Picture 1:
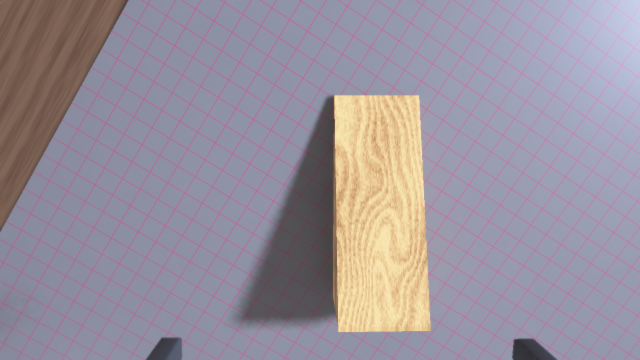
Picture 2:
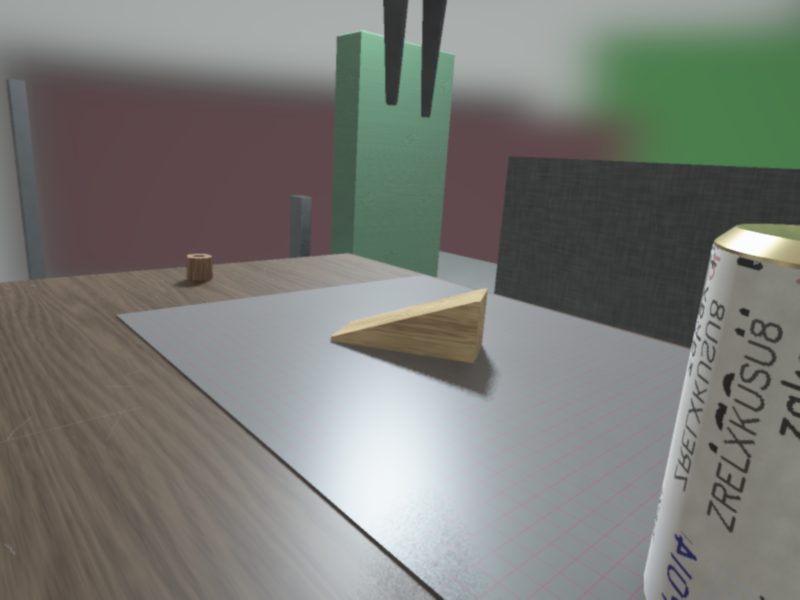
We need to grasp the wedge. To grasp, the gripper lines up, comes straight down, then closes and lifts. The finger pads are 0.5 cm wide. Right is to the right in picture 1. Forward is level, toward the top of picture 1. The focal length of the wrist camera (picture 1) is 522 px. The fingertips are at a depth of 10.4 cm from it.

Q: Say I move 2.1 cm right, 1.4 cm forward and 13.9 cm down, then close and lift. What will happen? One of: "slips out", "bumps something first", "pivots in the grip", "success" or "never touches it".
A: success

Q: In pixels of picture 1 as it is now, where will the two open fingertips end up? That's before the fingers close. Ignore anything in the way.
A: [295, 167] and [439, 169]

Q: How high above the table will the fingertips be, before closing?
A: 0.9 cm

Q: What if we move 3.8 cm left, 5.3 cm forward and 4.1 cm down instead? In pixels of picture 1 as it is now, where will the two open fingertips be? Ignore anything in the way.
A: [59, 76] and [318, 81]
